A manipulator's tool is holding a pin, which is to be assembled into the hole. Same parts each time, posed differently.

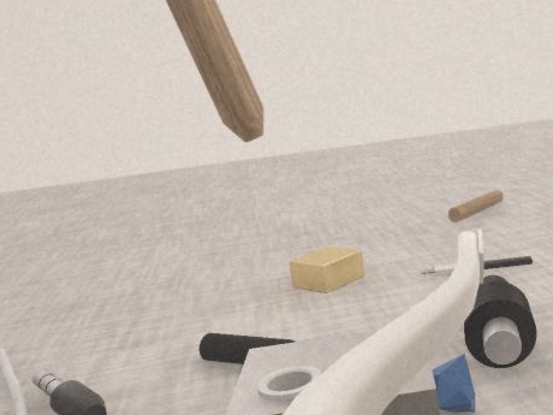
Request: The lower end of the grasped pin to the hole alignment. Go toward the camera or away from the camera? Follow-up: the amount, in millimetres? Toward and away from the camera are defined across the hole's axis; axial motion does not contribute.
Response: away, 0.1 mm
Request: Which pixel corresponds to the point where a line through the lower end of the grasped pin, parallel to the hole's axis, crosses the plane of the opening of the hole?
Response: (290, 379)

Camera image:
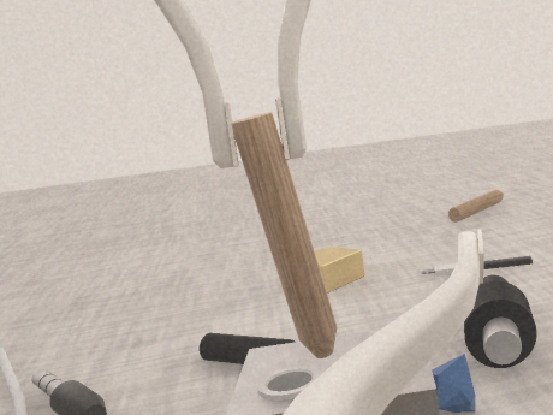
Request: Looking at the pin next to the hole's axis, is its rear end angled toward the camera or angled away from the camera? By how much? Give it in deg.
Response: 0 degrees
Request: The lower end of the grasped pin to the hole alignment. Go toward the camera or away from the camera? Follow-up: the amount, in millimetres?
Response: toward, 3.2 mm
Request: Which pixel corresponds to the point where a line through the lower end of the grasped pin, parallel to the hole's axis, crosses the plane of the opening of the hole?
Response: (326, 366)

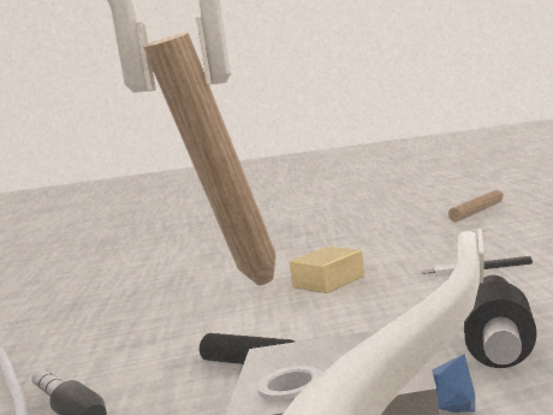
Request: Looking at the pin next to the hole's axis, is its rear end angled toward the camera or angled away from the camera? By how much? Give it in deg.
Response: toward, 9 degrees
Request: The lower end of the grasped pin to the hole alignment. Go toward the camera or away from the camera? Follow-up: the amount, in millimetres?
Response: toward, 6.8 mm
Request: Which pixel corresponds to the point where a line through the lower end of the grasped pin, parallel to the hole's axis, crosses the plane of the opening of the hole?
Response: (278, 370)

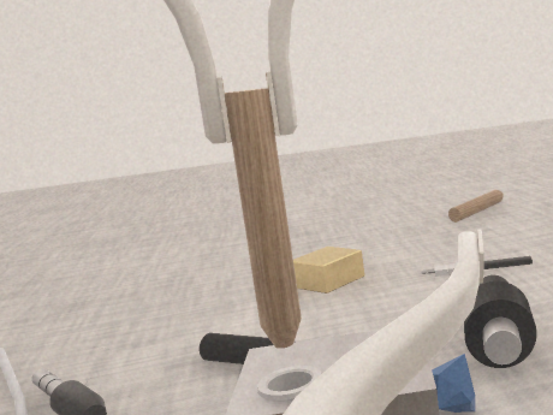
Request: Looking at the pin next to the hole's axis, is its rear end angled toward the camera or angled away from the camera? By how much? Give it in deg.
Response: 0 degrees
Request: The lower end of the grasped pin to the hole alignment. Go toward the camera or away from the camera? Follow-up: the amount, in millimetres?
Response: 0.0 mm
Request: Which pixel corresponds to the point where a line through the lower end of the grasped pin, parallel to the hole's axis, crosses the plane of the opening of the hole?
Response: (289, 379)

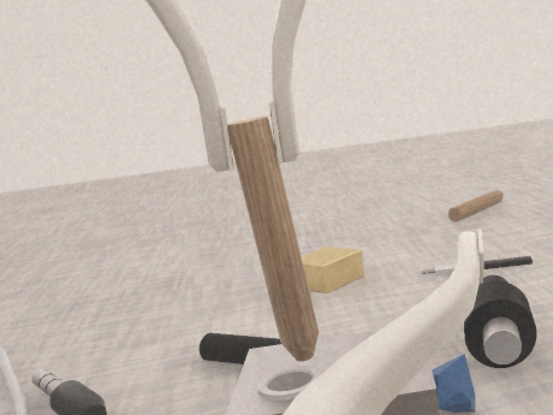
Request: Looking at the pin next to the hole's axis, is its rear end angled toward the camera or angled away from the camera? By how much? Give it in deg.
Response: 0 degrees
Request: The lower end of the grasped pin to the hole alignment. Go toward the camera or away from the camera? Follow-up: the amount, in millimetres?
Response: toward, 6.4 mm
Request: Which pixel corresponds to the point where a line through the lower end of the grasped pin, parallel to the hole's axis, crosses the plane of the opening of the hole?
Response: (306, 365)

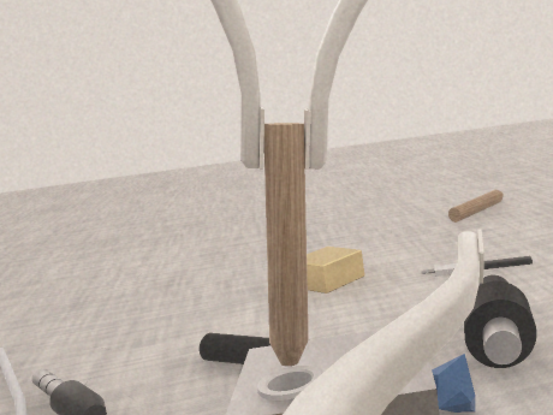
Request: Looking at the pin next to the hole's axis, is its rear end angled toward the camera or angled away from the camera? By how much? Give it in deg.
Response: away, 1 degree
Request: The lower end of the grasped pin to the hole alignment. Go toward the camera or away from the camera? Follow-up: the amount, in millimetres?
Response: toward, 9.4 mm
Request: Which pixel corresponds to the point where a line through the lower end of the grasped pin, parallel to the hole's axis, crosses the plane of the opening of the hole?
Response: (289, 364)

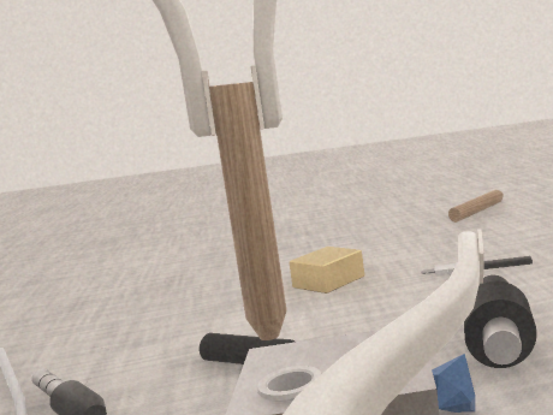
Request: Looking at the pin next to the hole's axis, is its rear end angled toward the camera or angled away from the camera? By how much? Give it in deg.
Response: 0 degrees
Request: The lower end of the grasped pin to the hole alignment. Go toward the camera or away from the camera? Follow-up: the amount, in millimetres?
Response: toward, 2.3 mm
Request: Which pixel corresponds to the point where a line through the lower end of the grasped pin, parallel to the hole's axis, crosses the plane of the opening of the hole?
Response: (276, 378)

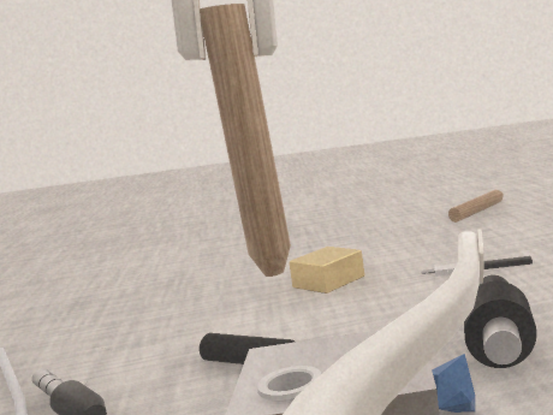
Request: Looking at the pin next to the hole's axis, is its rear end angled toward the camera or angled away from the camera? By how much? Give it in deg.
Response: 0 degrees
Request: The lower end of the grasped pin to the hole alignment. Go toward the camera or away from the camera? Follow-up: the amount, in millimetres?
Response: away, 2.4 mm
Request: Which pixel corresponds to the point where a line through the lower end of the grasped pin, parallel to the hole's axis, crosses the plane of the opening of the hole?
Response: (290, 383)
